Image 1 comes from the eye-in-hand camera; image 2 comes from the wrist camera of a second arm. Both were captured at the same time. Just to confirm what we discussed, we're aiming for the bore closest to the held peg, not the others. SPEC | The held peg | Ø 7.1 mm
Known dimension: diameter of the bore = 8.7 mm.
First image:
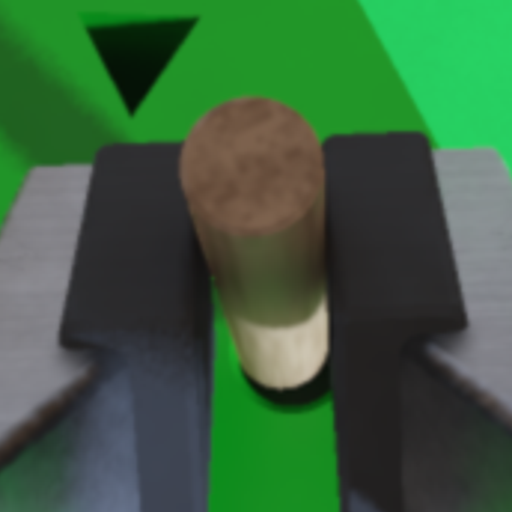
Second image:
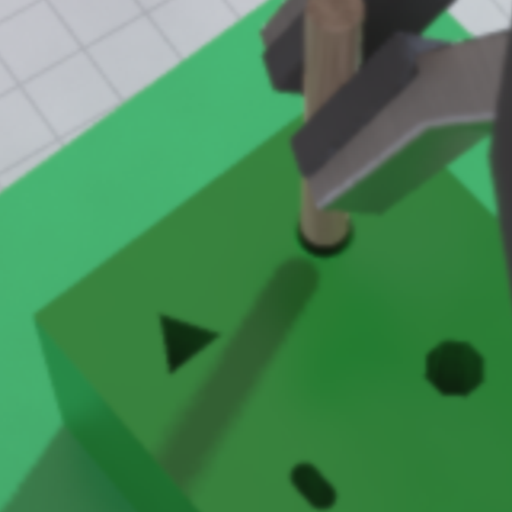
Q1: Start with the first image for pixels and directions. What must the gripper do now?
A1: Move the held peg 0.7 mm right. Then guide it straight in.
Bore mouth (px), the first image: (291, 351)
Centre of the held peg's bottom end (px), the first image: (281, 342)
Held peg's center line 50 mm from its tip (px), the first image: (258, 208)
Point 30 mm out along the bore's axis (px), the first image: (282, 286)
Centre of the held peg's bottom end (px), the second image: (324, 225)
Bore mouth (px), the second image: (323, 231)
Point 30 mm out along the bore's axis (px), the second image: (328, 136)
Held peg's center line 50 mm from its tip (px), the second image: (332, 51)
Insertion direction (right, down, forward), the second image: [0.01, 0.48, 0.87]
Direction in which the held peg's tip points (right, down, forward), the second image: [0.02, 0.48, 0.88]
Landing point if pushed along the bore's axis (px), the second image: (323, 235)
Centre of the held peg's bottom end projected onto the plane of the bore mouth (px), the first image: (282, 349)
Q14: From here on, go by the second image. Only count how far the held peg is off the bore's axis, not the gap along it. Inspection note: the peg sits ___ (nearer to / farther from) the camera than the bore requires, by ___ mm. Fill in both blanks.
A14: Nearer to, 0.7 mm
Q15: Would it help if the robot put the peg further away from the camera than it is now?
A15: Yes
